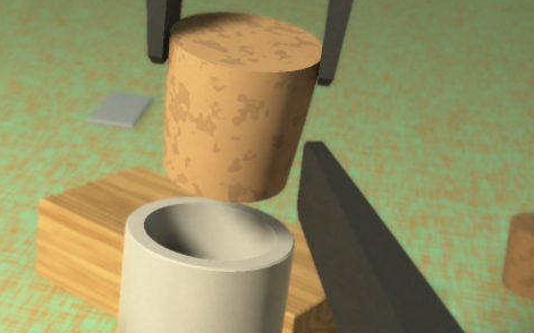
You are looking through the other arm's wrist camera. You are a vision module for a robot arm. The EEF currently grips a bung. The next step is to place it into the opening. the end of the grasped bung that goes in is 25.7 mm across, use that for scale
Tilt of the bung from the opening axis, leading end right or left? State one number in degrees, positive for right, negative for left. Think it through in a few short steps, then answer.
Leading end at (224, 169)
20 mm back along its center line: (240, 74)
If it were straight, that would be at (236, 68)
The difference has a component of 4.9 px right
At about 5.57 px/mm, that's 4.9 / 5.57 = 0.9 mm
Its top leans asin(0.9 / 20) = 3° that way, so its leading end points left
Final answer: -3
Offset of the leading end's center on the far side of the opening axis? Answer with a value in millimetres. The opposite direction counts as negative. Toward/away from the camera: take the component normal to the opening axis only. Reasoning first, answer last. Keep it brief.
Leading end at (224, 169), opening at (209, 230)
Gap along the axis ≈ 13.2 mm
Pushed straight in, it lands at (217, 232)
Its miss has a component of 1.9 px to the near side
Scale that way ≈ 2.15 px/mm
Offset = 1.9 / 2.15 = 0.9 mm
Final answer: -0.9
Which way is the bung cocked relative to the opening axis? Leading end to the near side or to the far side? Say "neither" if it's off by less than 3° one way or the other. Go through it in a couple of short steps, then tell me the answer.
If it were straight, the bung would be seen about 69° from end-on
It's seen about 61° from end-on
Its top leans 69 - 61 = 8° to the near side, so its leading end points to the far side
Final answer: far side
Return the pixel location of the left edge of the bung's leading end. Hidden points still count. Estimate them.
(163, 160)
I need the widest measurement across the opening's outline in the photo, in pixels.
134
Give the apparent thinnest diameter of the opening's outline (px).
55
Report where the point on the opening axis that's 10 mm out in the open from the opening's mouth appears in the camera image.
(215, 182)
